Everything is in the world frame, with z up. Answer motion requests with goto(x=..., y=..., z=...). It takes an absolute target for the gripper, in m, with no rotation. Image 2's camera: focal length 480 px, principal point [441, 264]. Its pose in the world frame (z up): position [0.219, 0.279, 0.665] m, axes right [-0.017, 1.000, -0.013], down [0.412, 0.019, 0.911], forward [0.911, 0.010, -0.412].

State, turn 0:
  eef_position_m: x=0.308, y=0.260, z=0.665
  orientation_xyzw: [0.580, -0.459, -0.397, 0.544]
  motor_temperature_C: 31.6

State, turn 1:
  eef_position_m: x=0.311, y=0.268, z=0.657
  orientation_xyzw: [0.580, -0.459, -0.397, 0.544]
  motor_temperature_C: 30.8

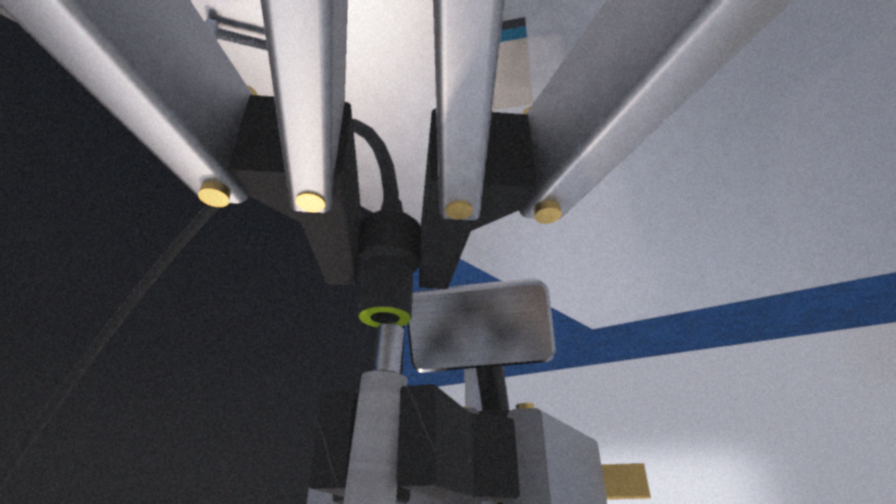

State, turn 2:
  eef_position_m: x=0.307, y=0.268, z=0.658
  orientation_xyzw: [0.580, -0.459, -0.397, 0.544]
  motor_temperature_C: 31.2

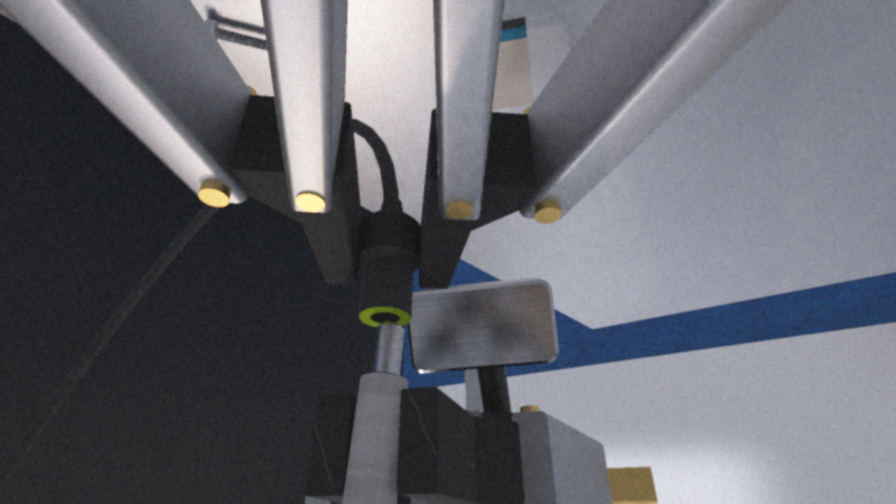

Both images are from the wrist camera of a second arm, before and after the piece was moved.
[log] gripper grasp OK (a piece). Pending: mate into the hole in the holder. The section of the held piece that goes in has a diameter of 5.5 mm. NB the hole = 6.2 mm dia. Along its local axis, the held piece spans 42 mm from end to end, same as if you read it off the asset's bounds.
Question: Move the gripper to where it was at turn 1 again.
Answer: goto(x=0.311, y=0.268, z=0.657)

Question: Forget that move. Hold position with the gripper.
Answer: goto(x=0.307, y=0.268, z=0.658)
